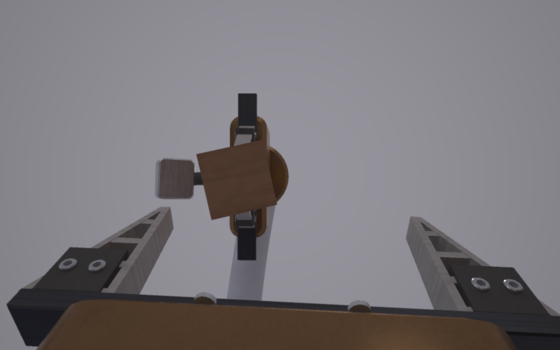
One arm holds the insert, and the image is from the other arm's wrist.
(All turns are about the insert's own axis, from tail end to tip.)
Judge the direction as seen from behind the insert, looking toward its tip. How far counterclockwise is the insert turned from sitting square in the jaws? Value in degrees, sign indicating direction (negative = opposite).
-13.0
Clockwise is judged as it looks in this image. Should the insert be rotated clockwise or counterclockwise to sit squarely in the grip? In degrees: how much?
clockwise, 13.0 degrees
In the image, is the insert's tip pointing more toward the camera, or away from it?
toward
